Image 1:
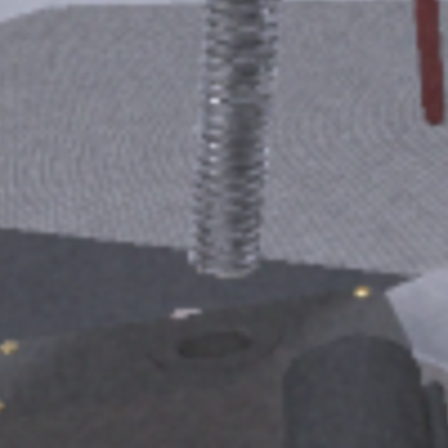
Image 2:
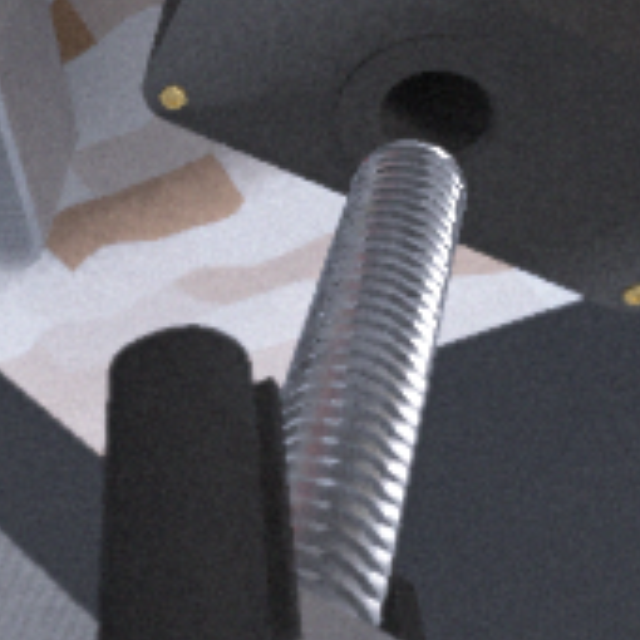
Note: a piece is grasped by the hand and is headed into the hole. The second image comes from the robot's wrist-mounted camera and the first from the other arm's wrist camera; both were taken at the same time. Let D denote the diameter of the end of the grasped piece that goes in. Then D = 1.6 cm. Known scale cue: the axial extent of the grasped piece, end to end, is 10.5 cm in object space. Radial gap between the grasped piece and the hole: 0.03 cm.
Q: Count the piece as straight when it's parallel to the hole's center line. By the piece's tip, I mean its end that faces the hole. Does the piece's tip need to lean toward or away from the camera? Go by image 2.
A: It needs to lean toward the camera.
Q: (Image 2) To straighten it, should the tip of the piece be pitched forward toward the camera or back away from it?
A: The tip should be pitched forward toward the camera.
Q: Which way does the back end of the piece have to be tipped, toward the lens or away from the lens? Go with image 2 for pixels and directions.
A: Away from the lens
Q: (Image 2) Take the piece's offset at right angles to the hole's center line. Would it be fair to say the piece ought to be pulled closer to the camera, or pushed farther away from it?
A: pushed
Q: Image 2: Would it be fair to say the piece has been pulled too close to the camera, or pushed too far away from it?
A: pulled
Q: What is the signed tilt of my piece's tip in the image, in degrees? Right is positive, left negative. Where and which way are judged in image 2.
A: 6°
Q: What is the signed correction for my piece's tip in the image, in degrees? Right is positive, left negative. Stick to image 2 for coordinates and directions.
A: -6°
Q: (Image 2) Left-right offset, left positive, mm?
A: 3.0 mm
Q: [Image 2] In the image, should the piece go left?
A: No
